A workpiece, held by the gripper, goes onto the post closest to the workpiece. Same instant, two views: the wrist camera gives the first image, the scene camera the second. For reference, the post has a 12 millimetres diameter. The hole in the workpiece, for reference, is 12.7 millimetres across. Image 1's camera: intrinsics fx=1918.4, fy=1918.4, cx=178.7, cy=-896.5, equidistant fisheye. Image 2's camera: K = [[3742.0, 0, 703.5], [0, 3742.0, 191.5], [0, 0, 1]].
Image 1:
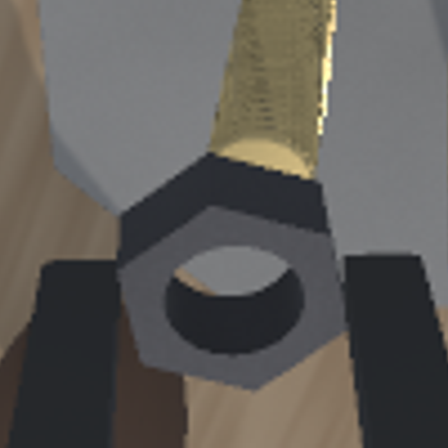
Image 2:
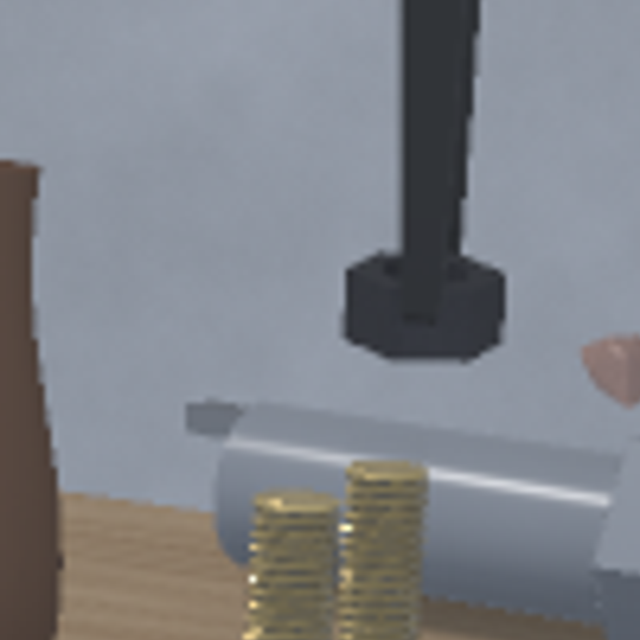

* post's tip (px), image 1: (258, 183)
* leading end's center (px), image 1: (230, 244)
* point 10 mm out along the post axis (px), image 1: (249, 233)
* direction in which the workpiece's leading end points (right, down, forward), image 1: [-0.01, 0.02, 1.00]
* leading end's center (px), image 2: (422, 342)
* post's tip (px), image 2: (387, 467)
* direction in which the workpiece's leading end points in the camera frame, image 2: [-0.08, 0.97, 0.24]
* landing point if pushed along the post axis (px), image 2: (415, 467)
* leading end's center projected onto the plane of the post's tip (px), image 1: (247, 154)

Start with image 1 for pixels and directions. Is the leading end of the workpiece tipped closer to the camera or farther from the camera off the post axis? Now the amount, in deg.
2° farther

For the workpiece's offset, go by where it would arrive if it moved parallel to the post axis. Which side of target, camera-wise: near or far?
Near.

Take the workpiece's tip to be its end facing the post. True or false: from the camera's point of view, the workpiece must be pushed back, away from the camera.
True

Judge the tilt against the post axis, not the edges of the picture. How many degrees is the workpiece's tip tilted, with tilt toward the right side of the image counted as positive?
-8°

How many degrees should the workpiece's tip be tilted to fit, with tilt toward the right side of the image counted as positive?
8°

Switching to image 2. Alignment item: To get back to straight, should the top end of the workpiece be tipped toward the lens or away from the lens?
The top end should be tipped 8° away from the lens.
